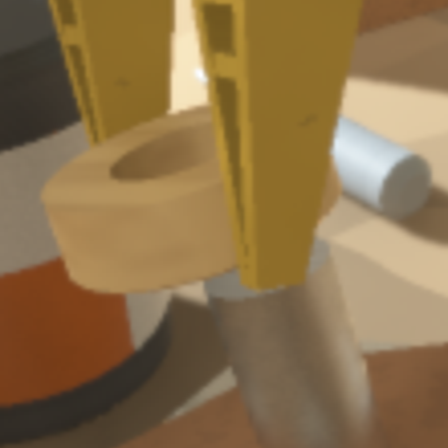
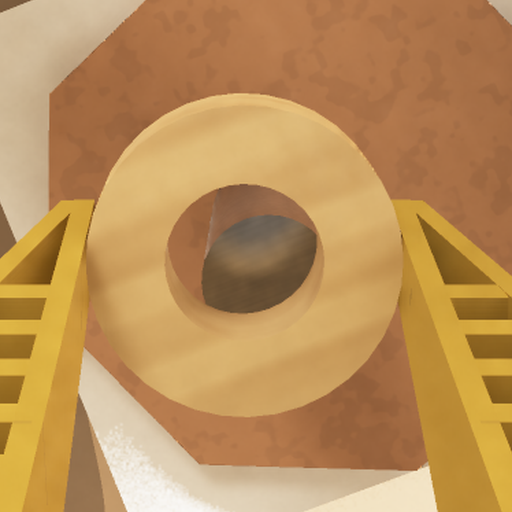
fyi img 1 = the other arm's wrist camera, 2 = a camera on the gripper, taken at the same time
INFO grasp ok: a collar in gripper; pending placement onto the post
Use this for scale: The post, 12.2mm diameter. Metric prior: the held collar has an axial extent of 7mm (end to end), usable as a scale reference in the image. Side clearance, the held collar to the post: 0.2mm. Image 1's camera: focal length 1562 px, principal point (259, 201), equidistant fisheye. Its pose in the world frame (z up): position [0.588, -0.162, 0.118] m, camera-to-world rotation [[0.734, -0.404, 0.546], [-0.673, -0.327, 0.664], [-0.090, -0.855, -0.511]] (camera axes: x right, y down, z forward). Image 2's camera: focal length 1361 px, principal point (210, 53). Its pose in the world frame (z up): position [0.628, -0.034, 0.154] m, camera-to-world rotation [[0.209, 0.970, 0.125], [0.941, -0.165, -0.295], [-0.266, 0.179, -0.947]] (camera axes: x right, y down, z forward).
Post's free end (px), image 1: (266, 265)
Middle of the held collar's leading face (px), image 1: (204, 227)
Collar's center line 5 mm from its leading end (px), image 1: (187, 176)
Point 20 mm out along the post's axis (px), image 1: (202, 66)
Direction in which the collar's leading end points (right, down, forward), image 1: [0.29, 0.90, 0.32]
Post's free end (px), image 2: (268, 281)
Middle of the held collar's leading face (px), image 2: (242, 240)
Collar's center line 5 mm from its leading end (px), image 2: (243, 255)
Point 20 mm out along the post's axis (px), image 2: (270, 349)
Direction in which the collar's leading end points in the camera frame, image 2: [0.00, -0.10, 0.99]
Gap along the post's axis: 7 mm
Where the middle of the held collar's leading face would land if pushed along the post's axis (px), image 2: (243, 222)
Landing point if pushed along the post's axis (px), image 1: (228, 297)
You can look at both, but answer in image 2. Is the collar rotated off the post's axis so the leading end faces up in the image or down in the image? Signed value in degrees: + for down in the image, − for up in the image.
-1
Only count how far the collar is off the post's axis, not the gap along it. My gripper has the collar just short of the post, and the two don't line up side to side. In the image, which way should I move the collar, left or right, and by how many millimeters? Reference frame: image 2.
Right, 2 mm
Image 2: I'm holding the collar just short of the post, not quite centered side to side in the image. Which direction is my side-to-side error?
Leftward.
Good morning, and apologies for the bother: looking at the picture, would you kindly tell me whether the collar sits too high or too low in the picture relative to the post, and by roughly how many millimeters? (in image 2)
Too high, by 5 mm
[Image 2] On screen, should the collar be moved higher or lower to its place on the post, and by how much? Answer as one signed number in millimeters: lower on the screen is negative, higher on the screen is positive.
-5 mm
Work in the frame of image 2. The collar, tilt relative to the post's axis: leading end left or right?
Left
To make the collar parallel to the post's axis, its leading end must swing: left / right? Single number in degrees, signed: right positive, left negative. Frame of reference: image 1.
0
